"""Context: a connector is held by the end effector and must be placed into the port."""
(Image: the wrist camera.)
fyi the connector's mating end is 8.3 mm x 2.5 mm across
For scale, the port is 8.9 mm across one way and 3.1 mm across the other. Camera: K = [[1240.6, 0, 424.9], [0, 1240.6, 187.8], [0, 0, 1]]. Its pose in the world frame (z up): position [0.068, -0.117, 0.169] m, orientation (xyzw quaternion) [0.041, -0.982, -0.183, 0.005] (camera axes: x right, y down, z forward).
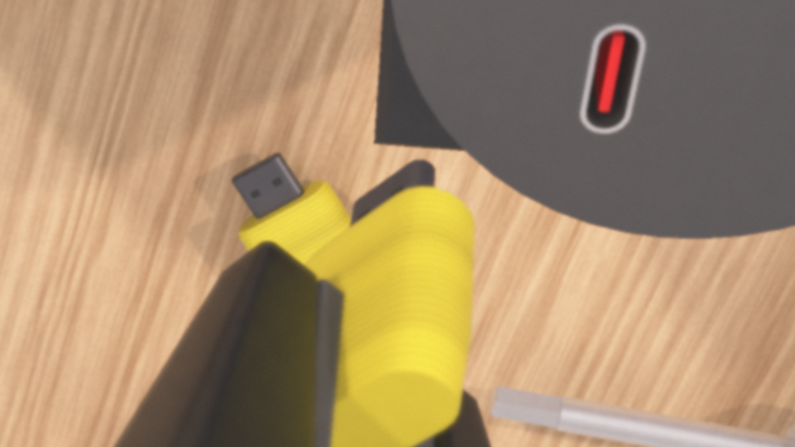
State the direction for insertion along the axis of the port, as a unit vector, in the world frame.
[0.00, -0.29, -0.96]
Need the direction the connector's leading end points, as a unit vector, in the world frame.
[-0.02, -0.31, -0.95]
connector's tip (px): (394, 188)
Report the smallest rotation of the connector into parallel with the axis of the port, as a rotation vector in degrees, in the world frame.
[1, -1, 0]
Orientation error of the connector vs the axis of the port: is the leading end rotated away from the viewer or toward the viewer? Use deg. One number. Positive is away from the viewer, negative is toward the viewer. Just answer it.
-1
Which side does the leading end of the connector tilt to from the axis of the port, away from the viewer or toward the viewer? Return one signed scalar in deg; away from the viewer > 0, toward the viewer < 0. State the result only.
-1
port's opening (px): (612, 80)
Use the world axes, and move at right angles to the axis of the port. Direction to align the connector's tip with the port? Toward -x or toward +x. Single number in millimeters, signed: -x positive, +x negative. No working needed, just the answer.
+16
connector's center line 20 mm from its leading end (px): (372, 373)
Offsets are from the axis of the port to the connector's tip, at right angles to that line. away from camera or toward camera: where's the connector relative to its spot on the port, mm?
away from camera, 9 mm
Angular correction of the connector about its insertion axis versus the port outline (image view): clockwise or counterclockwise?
counterclockwise
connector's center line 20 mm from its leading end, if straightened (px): (379, 369)
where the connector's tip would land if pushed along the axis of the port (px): (394, 185)
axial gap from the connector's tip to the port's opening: 0 mm
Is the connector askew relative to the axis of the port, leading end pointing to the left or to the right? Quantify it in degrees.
right, 1°
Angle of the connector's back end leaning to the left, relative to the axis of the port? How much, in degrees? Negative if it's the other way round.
+1
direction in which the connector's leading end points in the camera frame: [0.05, -0.63, 0.78]
